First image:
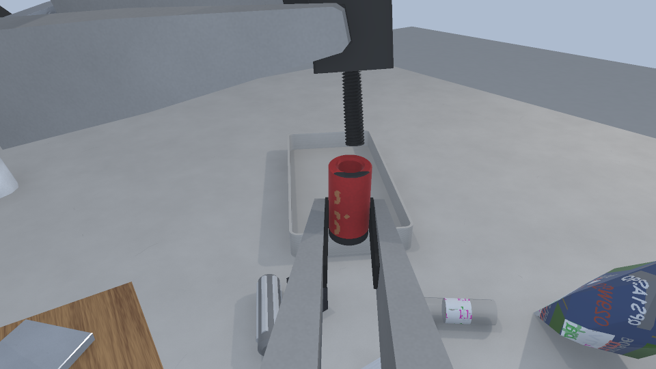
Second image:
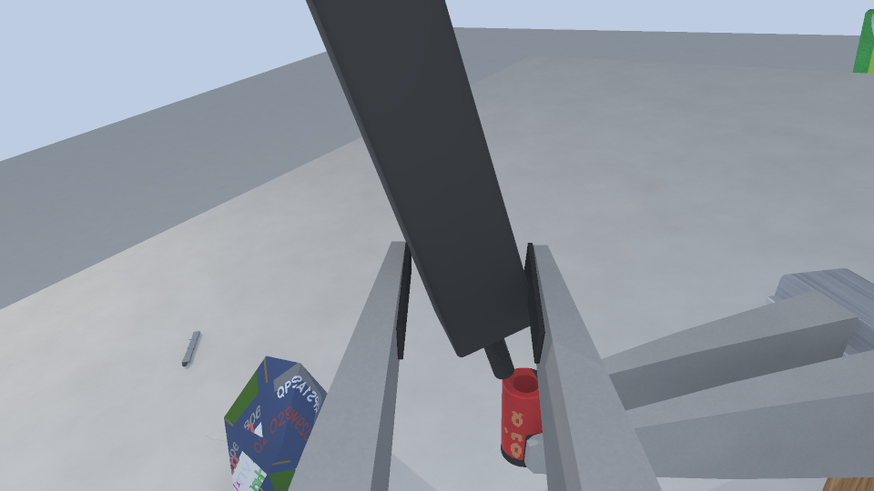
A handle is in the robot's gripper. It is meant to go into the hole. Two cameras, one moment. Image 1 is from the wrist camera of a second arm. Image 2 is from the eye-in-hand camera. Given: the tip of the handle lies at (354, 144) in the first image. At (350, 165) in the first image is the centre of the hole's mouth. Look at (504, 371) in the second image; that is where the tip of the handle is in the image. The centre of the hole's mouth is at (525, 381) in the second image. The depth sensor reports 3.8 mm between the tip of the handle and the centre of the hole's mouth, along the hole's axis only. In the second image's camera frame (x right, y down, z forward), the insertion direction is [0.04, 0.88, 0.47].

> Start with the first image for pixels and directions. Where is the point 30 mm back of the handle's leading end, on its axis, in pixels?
(349, 40)
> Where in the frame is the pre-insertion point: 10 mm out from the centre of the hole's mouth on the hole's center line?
(351, 134)
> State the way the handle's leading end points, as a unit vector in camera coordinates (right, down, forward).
[0.07, 0.95, 0.30]
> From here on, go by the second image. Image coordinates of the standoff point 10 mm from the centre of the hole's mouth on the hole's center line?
(526, 352)
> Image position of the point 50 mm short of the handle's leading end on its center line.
(452, 226)
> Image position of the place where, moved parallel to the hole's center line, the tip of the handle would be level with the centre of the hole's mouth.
(504, 382)
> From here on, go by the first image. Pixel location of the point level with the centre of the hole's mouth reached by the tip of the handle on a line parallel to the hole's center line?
(354, 155)
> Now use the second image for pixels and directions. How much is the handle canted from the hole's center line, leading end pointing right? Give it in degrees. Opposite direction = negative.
14
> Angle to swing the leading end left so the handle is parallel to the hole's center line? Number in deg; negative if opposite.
14
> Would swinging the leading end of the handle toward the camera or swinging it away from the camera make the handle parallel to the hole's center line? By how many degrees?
Toward, 10 degrees
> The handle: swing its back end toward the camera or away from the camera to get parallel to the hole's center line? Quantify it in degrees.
Away, 10 degrees
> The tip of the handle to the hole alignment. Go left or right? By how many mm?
Right, 5.9 mm
